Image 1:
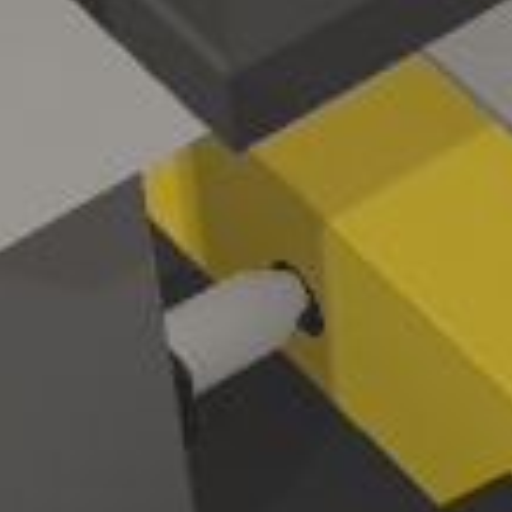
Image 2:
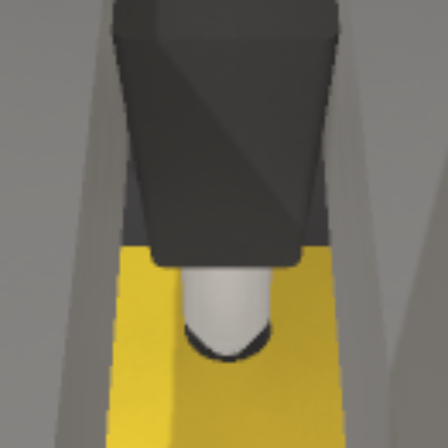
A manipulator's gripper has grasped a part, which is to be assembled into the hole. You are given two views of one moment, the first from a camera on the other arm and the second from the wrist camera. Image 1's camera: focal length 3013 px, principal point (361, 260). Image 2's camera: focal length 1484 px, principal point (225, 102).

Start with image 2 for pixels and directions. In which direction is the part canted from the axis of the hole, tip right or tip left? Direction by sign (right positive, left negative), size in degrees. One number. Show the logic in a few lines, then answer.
Tip at (226, 339)
30 mm back along its center line: (225, 80)
If it were straight, that would be at (226, 70)
The difference has a component of 0.7 px left
At about 13.75 px/mm, that's 0.7 / 13.75 = 0.1 mm
Its rear end leans asin(0.1 / 30) = 0° that way
=> 0
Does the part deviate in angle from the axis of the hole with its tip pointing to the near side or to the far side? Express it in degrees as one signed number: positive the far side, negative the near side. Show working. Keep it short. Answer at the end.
Tip at (226, 339)
30 mm back along its center line: (225, 80)
If it were straight, that would be at (226, 70)
The difference has a component of 9.3 px to the near side
At about 8.78 px/mm, that's 9.3 / 8.78 = 1.1 mm
Its rear end leans asin(1.1 / 30) = 2° that way, so its tip points to the far side
=> 2
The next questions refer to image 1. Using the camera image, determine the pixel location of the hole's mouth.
(297, 298)
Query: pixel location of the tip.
(295, 289)
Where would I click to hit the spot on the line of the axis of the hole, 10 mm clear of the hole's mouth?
(204, 353)
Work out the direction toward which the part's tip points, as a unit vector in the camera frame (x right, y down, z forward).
[0.80, -0.44, 0.41]
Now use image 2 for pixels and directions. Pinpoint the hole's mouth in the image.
(228, 327)
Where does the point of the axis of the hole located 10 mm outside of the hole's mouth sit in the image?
(228, 248)
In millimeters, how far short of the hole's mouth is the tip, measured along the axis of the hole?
0.2 mm
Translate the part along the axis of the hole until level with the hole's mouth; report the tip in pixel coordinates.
(226, 340)
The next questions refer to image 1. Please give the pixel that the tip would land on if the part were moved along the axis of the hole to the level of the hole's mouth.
(297, 288)
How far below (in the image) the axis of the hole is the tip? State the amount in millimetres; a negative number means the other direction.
-0.8
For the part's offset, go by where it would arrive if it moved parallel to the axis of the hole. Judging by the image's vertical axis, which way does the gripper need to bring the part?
Down
